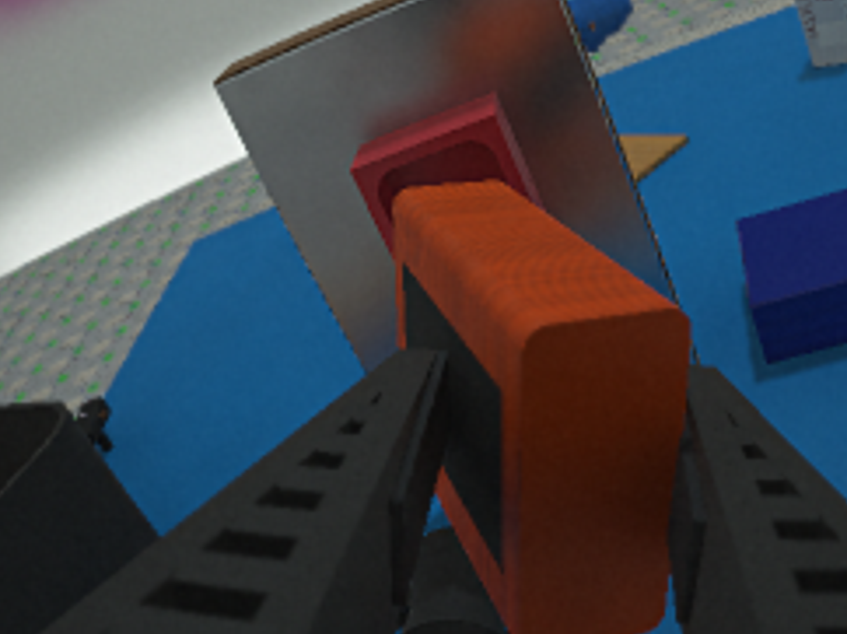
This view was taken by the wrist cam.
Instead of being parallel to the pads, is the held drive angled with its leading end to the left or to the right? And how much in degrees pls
left, 23 degrees
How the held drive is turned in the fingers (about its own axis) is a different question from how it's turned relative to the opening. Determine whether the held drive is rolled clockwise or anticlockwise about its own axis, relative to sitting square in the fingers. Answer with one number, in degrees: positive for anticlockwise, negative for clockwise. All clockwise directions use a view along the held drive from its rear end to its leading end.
+2
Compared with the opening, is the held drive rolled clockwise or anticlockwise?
clockwise
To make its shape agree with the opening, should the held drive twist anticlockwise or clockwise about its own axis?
anticlockwise
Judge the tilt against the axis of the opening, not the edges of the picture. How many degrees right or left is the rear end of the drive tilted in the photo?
18° right.
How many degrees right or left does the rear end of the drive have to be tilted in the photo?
18° left.
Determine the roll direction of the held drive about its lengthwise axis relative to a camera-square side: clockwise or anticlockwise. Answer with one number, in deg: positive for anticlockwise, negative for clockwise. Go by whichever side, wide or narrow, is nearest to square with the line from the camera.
-34
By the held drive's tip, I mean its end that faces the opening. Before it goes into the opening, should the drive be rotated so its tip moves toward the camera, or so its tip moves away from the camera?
It should be rotated so its tip moves toward the camera.
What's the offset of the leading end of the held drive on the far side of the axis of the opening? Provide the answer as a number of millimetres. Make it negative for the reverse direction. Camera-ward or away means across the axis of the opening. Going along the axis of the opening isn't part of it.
-5.5
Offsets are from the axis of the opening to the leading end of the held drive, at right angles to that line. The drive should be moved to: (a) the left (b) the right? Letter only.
b
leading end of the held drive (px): [454, 314]
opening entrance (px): [476, 263]
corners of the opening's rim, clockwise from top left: [368, 178], [486, 132], [576, 343], [468, 379]
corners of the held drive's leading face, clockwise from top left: [391, 189], [510, 179], [510, 424], [402, 441]
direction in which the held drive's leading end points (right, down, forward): [-0.33, -0.31, 0.89]
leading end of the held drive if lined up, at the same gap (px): [471, 349]
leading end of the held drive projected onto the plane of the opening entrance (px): [462, 233]
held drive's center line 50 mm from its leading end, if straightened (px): [432, 568]
